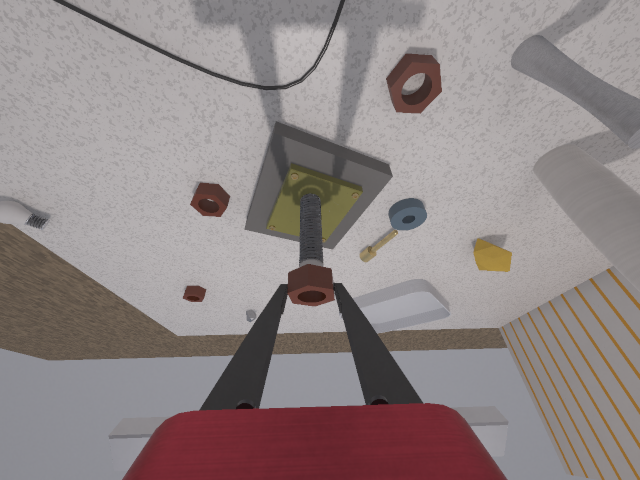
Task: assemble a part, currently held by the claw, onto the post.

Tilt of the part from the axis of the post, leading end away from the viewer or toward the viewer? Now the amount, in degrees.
0°
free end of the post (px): (311, 266)
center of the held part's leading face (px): (311, 276)
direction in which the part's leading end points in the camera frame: [-0.03, -0.79, 0.61]
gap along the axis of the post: 8.4 mm
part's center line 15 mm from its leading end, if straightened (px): (311, 294)
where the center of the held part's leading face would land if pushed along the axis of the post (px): (311, 266)
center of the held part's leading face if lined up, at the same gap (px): (311, 276)
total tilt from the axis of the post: 0°
